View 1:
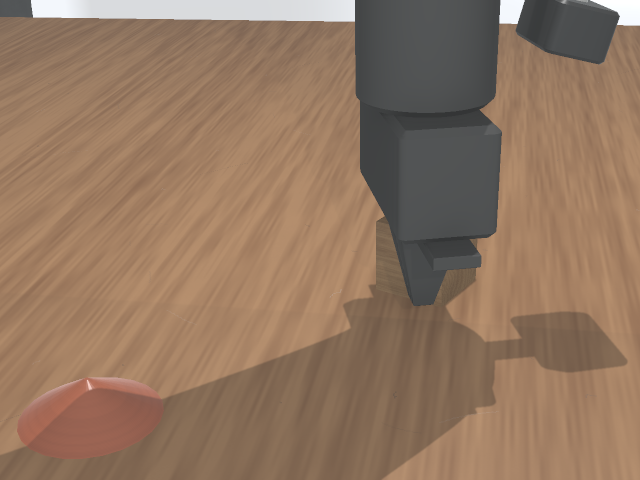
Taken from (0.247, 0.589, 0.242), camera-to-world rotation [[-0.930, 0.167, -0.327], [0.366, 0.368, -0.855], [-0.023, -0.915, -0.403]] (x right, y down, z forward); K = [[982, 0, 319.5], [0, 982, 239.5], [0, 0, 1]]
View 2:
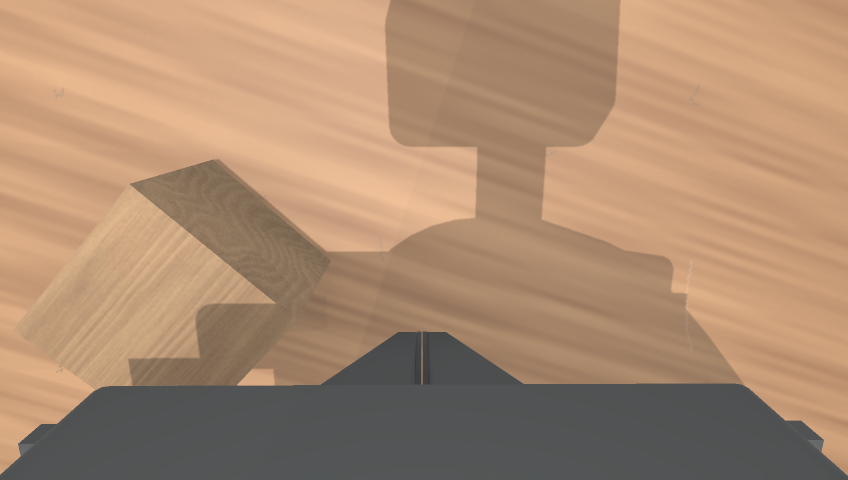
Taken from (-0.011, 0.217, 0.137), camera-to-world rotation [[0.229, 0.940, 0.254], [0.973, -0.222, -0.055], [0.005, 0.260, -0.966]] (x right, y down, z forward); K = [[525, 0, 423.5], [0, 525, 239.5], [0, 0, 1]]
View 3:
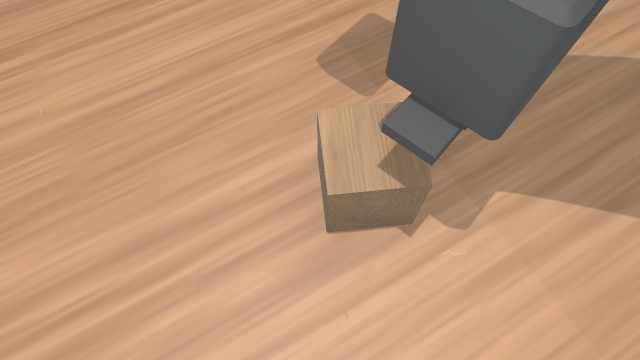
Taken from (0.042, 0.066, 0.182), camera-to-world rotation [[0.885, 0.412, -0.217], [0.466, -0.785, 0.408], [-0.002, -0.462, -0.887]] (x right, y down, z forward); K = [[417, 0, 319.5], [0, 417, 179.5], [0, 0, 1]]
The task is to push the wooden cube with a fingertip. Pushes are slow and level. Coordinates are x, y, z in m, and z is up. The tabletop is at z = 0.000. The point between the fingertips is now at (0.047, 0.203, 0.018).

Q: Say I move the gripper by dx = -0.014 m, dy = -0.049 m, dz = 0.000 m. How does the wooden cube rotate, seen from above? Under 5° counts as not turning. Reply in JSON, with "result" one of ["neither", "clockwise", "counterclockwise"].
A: {"result": "clockwise"}

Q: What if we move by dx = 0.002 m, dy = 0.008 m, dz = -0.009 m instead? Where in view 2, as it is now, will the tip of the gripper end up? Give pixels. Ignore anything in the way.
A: (454, 334)

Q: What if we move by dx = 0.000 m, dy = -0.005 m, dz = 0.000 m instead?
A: (403, 353)

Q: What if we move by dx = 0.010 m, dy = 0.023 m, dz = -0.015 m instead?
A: (512, 339)
